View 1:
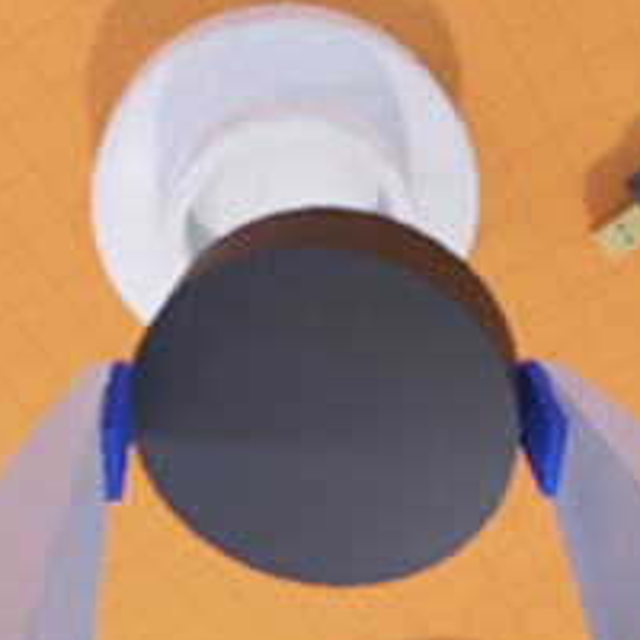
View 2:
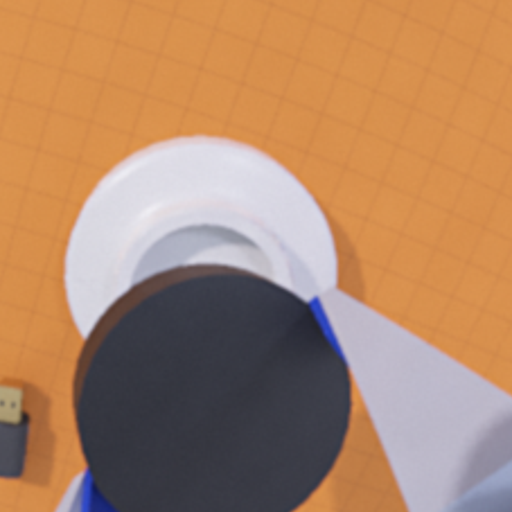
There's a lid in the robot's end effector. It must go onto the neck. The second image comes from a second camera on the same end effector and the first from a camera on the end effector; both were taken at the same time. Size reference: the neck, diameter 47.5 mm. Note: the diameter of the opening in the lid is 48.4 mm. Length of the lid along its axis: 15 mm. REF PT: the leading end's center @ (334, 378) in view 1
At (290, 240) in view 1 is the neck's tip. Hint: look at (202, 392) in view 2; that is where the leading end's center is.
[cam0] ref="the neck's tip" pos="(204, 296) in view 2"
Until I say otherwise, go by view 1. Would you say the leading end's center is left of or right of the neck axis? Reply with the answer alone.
Right
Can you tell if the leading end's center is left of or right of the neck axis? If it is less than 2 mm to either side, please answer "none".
Right
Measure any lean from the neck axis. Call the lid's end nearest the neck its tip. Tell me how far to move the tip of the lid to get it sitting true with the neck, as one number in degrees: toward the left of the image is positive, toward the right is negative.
13.4°
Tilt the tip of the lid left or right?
Left
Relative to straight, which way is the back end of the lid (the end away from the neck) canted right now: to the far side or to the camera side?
Camera side
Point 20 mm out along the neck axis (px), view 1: (296, 287)
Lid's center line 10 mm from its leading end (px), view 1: (323, 414)
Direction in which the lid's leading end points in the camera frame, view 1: [0.24, -0.51, 0.83]
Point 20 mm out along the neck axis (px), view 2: (208, 324)
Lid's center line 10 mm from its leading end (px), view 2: (214, 408)
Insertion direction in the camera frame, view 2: [0.03, -0.47, 0.88]
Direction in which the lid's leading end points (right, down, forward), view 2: [-0.16, -0.33, 0.93]
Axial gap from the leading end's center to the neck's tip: 50.6 mm
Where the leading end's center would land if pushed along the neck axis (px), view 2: (194, 306)
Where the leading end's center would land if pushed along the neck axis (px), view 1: (310, 238)
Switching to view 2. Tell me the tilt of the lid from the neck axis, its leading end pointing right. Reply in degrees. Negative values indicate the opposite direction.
-11.7
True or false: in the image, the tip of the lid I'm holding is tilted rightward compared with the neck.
False
